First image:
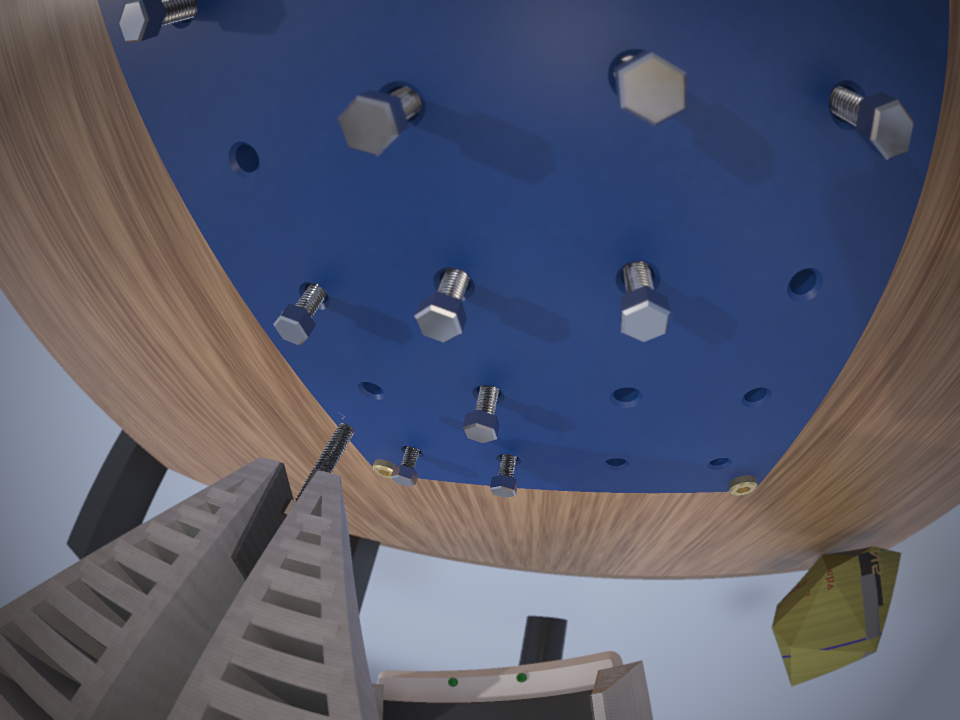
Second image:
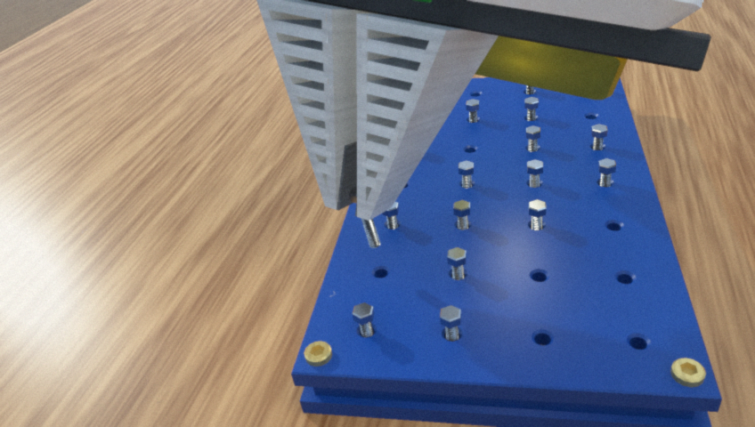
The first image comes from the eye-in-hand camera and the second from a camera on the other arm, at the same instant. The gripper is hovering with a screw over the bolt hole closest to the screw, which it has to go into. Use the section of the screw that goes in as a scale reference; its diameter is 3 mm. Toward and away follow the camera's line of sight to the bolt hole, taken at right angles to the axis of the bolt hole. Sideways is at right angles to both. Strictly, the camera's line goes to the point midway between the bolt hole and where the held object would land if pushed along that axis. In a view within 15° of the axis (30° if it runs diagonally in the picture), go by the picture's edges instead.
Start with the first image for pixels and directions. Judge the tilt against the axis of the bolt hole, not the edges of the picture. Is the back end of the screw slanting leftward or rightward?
It slants leftward.

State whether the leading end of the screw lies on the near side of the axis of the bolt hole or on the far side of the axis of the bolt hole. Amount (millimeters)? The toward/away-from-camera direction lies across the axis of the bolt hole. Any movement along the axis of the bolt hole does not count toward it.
Near side, 0.5 mm
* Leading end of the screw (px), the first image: (347,427)
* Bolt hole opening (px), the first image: (371,390)
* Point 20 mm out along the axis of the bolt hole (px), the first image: (329,495)
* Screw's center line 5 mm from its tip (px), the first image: (332,452)
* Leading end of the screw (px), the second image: (375,245)
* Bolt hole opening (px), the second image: (380,271)
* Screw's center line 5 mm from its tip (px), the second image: (370,230)
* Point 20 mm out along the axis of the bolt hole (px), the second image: (371,213)
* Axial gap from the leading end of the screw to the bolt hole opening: 8.5 mm
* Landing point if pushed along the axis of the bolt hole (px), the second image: (379,268)
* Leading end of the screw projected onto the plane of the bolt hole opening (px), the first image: (365,386)

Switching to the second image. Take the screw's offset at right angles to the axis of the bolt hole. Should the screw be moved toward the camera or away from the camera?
toward the camera

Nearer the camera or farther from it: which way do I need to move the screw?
Nearer the camera.
